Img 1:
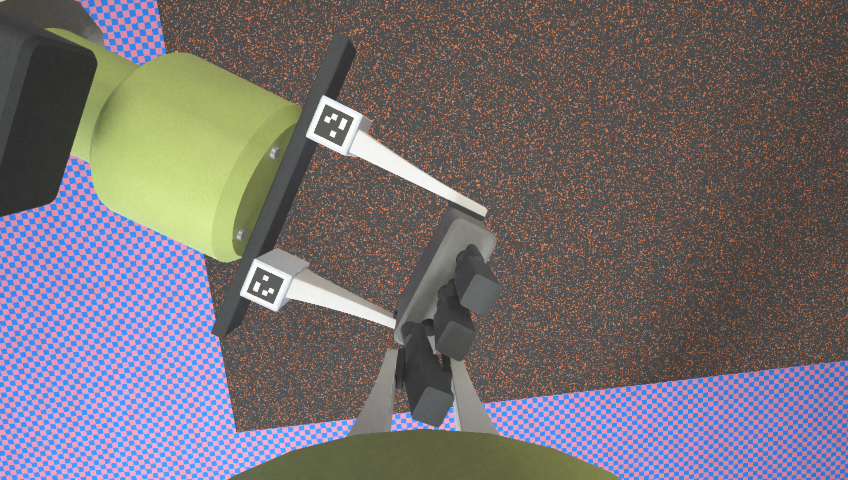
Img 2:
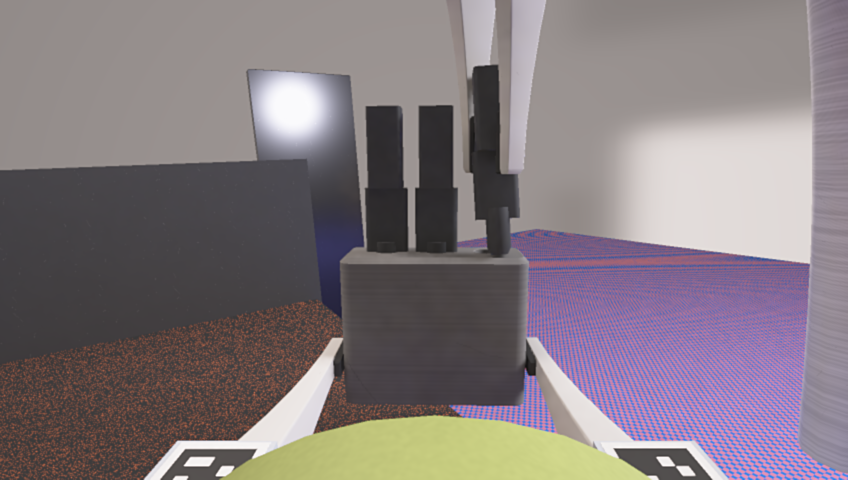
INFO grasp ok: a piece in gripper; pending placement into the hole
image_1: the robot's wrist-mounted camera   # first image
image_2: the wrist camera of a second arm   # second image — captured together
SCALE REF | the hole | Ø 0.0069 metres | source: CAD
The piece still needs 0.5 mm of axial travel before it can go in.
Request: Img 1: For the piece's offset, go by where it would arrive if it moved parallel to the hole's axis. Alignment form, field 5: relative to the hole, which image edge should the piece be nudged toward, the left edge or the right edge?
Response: Right edge

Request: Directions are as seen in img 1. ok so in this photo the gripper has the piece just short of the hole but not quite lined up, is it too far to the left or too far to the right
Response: too far to the left

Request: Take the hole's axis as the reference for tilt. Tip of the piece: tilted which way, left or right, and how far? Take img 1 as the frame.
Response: 9° to the left

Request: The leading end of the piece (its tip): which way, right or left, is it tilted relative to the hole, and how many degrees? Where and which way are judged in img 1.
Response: Left, 9°
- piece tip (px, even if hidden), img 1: [409, 327]
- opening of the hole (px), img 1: [429, 327]
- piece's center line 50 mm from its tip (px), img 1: [433, 407]
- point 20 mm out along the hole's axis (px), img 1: [430, 351]
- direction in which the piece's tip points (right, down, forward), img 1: [-0.17, -0.20, 0.96]
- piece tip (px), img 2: [499, 254]
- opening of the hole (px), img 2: [485, 251]
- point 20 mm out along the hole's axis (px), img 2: [486, 182]
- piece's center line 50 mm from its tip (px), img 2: [489, 71]
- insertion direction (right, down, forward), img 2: [0.00, 0.99, 0.17]
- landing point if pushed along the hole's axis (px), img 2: [499, 256]
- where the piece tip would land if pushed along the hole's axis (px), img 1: [409, 327]

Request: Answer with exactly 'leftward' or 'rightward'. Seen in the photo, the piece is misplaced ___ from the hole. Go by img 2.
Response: rightward

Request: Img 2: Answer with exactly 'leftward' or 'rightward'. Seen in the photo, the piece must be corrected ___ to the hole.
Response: leftward
